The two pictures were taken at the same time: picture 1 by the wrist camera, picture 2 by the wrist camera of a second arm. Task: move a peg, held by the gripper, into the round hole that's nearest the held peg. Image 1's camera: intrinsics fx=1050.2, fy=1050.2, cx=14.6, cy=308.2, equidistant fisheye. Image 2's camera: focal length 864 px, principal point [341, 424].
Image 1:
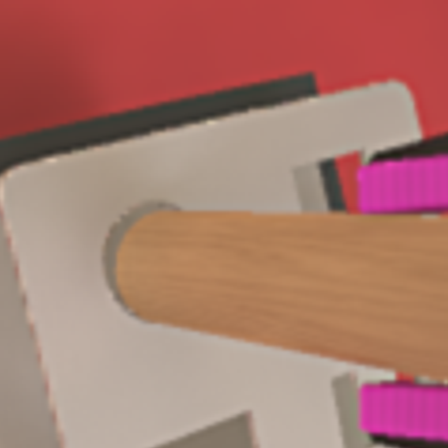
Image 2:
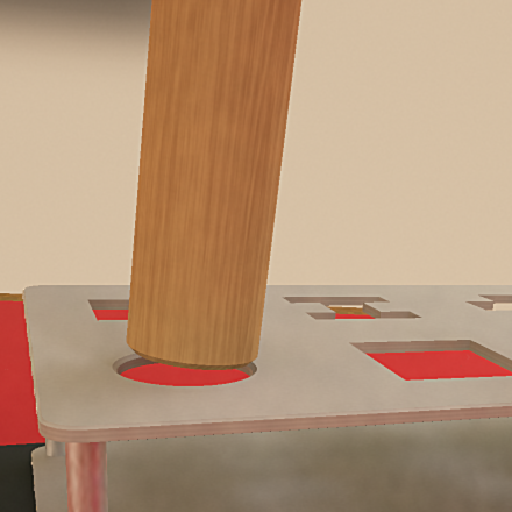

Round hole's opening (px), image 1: [157, 261]
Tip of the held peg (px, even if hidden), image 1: [163, 267]
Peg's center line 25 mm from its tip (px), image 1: [245, 276]
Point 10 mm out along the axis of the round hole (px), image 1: [187, 259]
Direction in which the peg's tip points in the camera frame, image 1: [-0.38, -0.09, 0.92]
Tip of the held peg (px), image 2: [192, 353]
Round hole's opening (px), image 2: [185, 366]
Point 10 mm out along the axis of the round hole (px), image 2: [186, 300]
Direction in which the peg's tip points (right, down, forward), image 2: [-0.15, 0.94, 0.30]
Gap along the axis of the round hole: 2.1 mm
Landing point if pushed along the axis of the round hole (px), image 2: [192, 366]
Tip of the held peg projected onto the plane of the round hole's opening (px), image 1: [157, 267]
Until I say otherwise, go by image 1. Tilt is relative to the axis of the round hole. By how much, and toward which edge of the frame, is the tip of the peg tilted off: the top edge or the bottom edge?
5.1° toward the top edge
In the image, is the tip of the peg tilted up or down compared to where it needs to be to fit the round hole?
up
